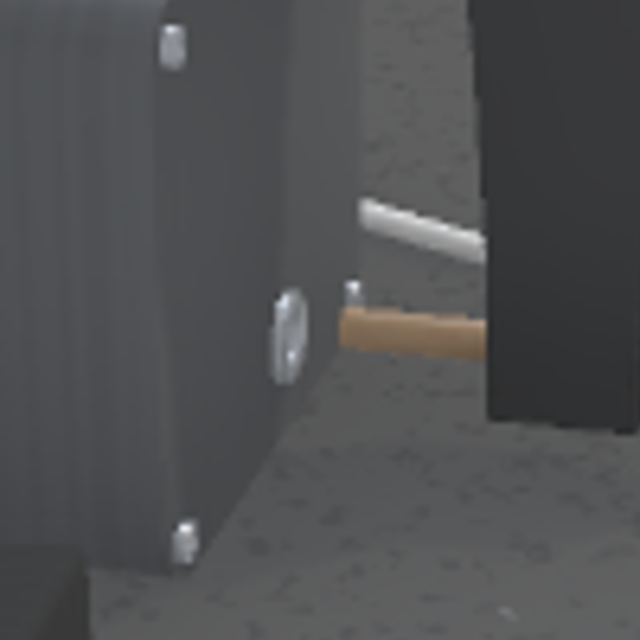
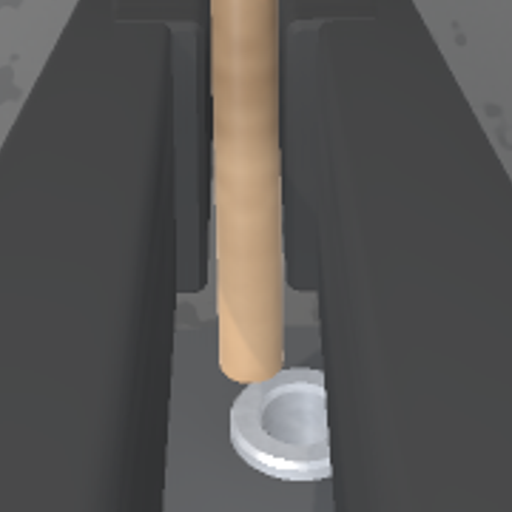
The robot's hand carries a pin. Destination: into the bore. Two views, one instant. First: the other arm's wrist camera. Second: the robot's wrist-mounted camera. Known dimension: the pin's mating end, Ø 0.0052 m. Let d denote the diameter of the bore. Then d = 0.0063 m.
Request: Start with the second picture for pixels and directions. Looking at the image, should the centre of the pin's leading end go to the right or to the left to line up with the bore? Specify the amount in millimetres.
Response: 3.9 mm right

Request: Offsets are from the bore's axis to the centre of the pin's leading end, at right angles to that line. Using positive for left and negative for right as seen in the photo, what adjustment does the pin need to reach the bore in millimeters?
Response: -3.9 mm

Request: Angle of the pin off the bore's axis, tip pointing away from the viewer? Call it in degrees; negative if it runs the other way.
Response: 0

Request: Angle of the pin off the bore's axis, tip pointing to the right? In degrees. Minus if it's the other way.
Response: 1

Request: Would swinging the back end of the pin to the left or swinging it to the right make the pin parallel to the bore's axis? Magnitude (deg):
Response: 1° right
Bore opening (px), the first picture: x=295, y=338
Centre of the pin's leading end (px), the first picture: x=344, y=328
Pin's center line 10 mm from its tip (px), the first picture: x=424, y=335
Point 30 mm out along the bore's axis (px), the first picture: x=537, y=362
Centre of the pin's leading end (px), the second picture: x=251, y=361
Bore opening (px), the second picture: x=300, y=413
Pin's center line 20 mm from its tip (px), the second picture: x=247, y=135
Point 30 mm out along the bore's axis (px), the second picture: x=301, y=75
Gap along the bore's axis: 5.1 mm
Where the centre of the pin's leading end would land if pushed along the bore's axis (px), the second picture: x=252, y=416
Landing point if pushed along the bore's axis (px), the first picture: x=303, y=324

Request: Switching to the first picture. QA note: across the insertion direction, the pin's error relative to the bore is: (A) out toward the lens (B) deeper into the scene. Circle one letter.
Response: B
